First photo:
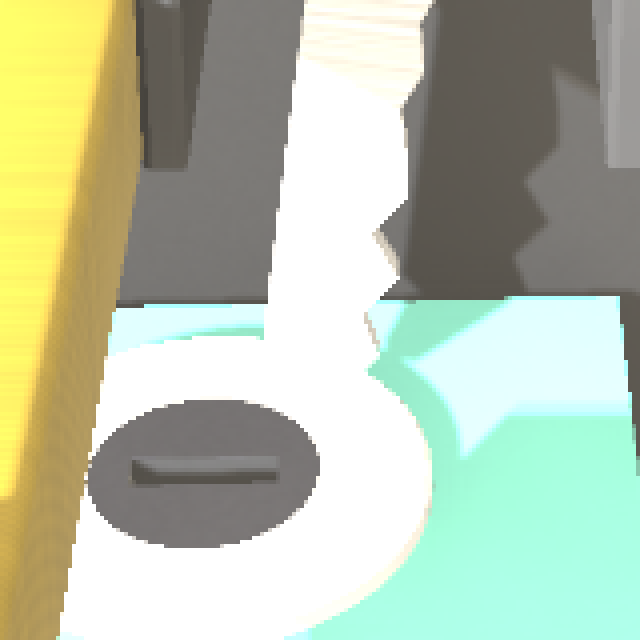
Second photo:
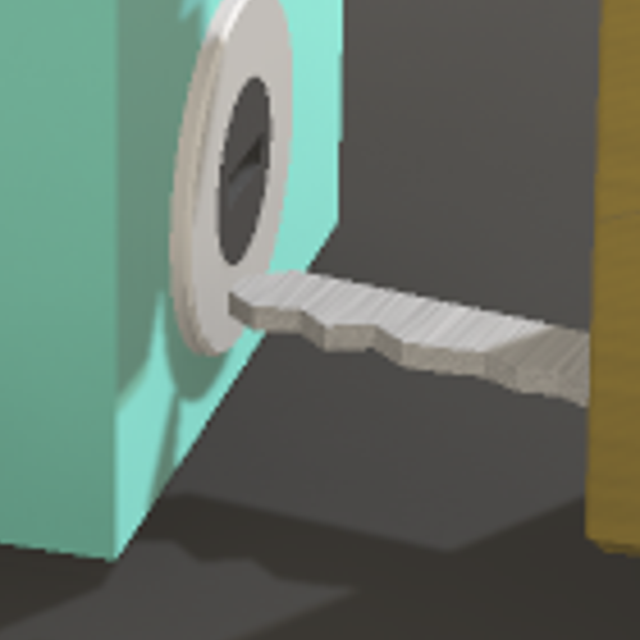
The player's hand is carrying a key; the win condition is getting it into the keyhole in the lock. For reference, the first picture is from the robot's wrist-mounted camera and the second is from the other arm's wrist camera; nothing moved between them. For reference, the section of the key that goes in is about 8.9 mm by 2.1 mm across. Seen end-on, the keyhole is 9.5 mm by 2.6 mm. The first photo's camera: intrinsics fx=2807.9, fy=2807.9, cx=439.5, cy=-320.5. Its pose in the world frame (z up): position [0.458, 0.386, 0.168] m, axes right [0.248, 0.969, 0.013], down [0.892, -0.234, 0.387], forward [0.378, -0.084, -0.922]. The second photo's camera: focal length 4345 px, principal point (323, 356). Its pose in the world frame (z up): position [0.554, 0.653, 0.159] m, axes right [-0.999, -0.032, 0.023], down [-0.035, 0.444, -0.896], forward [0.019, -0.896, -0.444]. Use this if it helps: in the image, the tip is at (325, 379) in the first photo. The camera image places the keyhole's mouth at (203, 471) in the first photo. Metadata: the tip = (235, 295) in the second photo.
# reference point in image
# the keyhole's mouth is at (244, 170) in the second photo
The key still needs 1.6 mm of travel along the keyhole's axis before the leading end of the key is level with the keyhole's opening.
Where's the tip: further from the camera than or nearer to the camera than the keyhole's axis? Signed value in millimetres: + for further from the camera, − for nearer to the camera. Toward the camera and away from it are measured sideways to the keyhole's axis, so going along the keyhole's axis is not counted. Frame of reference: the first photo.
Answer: 6.4
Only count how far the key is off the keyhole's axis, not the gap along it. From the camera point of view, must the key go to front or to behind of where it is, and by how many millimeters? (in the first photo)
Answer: To front, 6.4 mm
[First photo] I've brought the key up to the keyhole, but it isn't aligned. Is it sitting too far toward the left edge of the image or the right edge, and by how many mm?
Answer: The right edge, 8.2 mm
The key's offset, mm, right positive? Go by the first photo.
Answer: 8.2 mm
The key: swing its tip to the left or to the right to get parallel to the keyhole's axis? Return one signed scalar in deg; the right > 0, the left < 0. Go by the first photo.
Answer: 8.3
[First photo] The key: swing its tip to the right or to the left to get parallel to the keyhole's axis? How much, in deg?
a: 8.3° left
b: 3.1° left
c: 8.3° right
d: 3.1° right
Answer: c
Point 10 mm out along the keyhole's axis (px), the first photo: (195, 341)
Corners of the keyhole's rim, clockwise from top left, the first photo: (131, 459), (278, 456), (277, 483), (127, 486)
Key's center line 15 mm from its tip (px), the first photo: (352, 186)
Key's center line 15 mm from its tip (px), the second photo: (416, 335)
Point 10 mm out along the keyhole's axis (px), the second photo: (368, 187)
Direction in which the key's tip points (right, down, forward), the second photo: [-0.92, -0.20, 0.35]
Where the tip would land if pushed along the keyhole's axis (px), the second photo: (215, 293)
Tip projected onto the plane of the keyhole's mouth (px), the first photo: (326, 399)
